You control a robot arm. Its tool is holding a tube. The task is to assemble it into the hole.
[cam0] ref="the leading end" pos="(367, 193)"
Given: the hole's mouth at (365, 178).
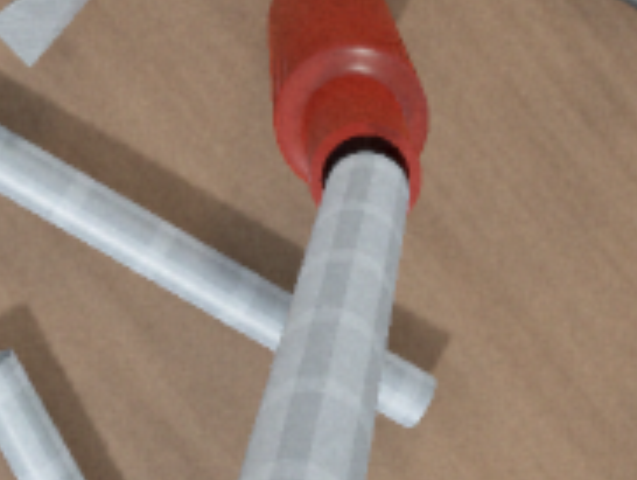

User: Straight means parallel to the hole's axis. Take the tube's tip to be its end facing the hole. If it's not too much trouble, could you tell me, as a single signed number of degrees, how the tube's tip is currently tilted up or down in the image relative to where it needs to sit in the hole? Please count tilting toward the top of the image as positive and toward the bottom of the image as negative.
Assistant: +2°
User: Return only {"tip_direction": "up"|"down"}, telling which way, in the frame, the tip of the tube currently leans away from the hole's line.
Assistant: {"tip_direction": "up"}
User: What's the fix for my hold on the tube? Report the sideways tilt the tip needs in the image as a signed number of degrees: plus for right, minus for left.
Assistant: -7°
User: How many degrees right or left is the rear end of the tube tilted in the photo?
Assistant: 7° left.
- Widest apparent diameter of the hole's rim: 89 px
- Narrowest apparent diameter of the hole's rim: 86 px
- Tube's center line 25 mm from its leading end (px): (353, 256)
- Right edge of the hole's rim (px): (410, 177)
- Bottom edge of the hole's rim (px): (365, 221)
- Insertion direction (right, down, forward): [-0.05, -0.11, 0.99]
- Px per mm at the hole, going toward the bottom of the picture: 7.5
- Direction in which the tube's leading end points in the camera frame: [0.08, -0.14, 0.99]
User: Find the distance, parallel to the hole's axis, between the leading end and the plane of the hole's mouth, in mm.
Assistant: Can't tell exactly from nearly end-on: about 0 to 18 mm. A side view would settle it.
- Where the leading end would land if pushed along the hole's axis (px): (363, 175)
